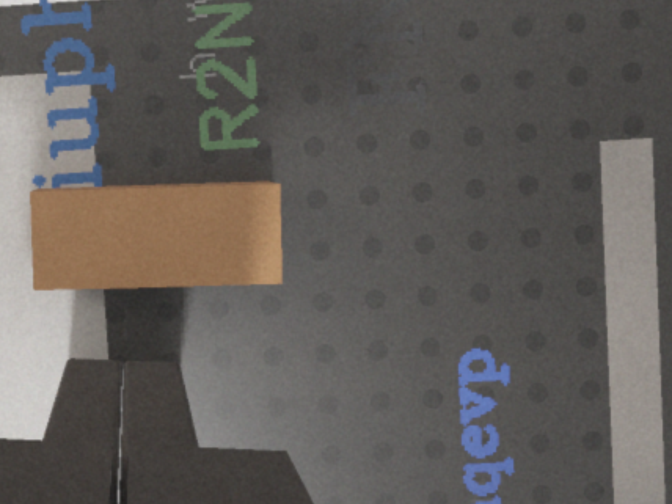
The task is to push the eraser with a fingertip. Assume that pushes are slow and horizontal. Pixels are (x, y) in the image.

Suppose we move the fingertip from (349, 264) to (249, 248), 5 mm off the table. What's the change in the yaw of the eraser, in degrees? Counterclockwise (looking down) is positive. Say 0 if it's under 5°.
0
